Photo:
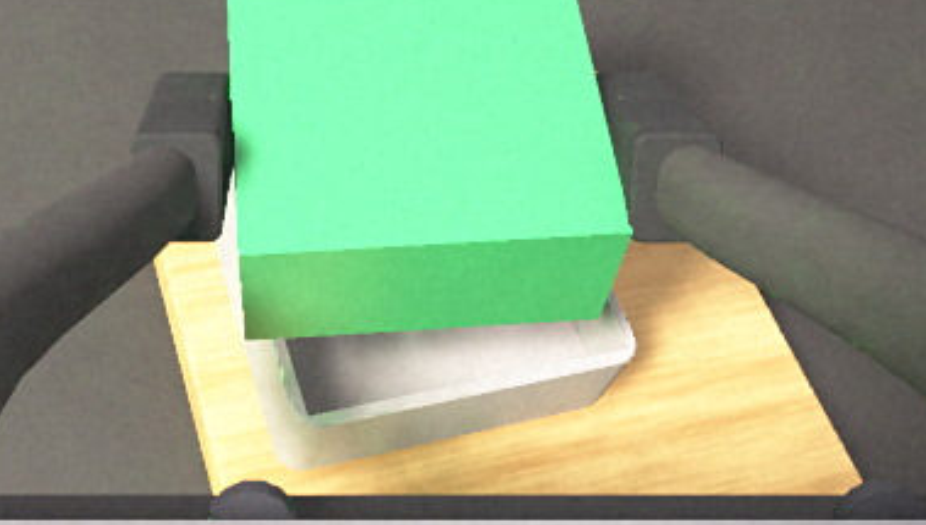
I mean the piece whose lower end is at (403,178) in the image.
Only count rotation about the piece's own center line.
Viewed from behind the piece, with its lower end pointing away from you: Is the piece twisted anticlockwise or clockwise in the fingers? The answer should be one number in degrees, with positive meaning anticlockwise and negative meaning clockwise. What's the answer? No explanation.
4
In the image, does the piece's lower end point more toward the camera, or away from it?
Away
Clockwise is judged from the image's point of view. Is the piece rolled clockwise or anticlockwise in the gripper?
Anticlockwise
